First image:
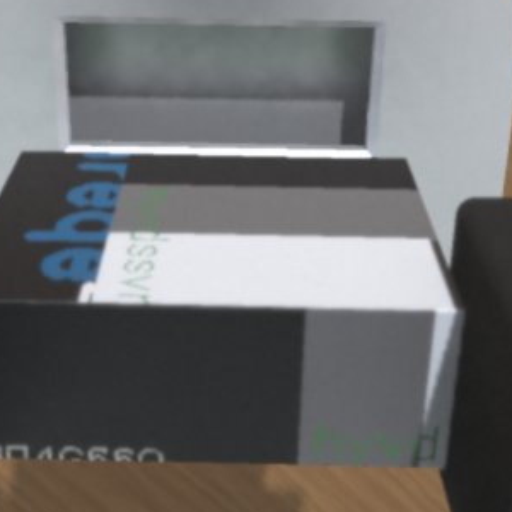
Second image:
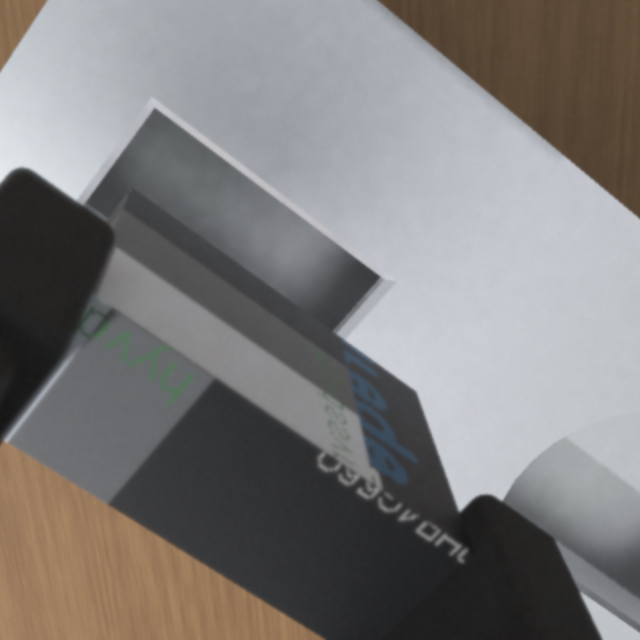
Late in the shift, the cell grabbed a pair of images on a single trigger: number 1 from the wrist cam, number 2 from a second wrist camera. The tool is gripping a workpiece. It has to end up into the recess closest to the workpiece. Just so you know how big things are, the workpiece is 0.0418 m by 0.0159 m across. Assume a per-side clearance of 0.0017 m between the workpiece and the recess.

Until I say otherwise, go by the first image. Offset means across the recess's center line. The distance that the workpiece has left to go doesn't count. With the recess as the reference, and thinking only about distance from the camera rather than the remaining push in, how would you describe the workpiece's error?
Further from the camera than the target

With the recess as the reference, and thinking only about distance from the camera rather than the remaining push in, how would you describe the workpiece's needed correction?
Closer to the camera

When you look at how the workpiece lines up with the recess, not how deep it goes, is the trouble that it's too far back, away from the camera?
Yes
